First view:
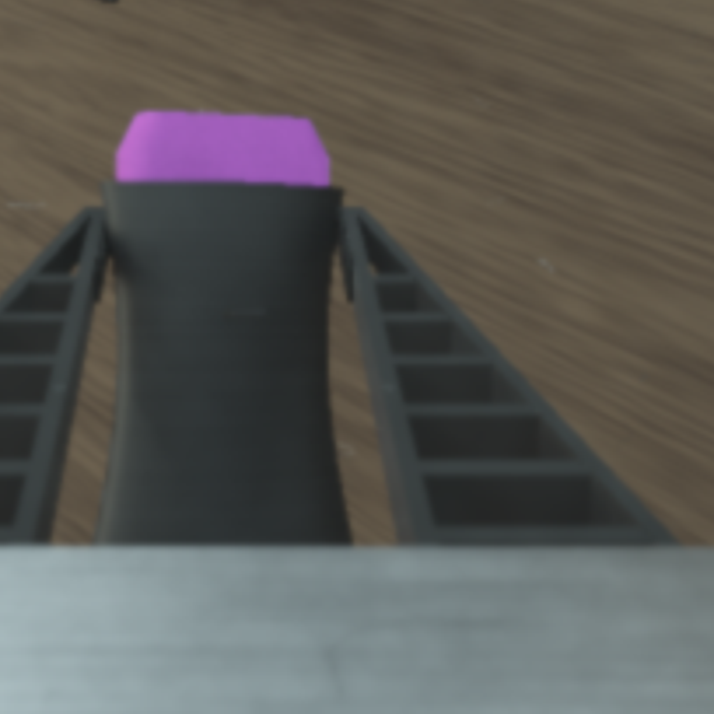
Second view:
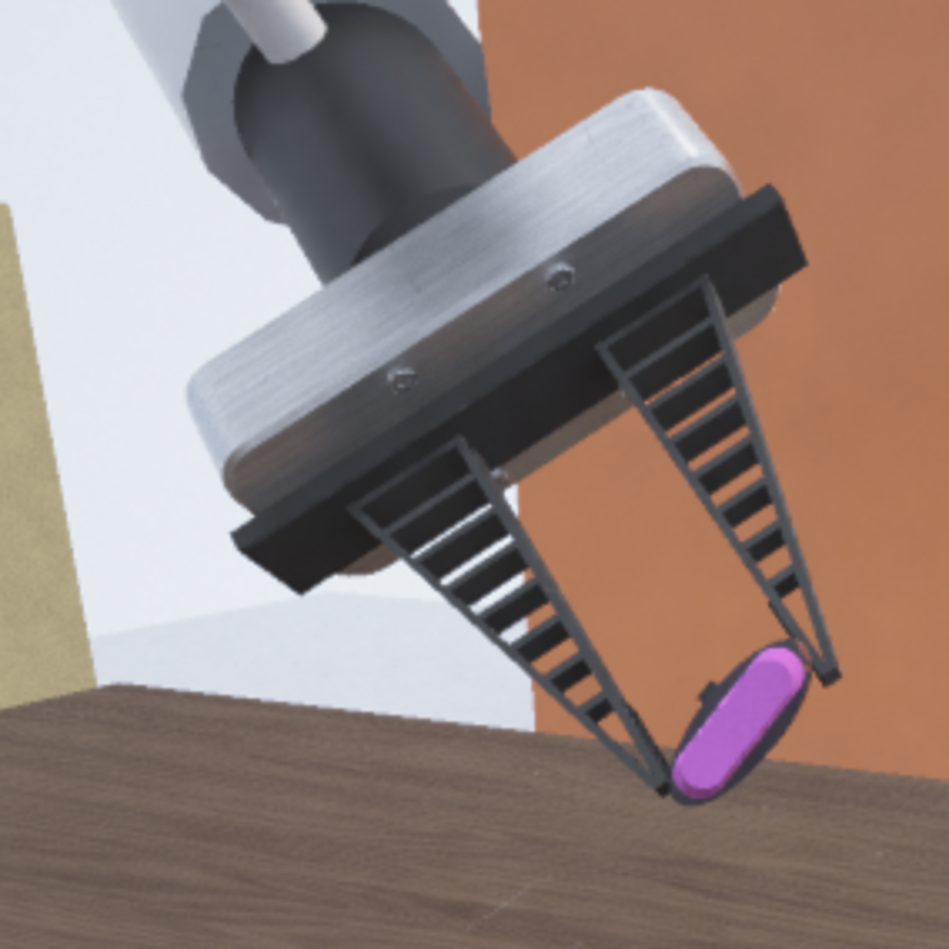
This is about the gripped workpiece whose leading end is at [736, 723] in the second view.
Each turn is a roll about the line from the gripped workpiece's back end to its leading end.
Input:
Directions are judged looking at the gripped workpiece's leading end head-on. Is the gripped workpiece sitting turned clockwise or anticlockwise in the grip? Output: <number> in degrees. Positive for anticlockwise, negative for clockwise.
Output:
18
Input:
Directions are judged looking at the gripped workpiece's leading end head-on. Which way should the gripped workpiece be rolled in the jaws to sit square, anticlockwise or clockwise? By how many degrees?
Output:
Clockwise, 18°
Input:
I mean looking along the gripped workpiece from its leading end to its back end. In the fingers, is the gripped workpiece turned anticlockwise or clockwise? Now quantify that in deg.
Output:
Anticlockwise, 18°
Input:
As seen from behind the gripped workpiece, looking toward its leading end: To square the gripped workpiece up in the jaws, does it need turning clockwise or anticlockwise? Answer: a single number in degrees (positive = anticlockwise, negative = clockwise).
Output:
18
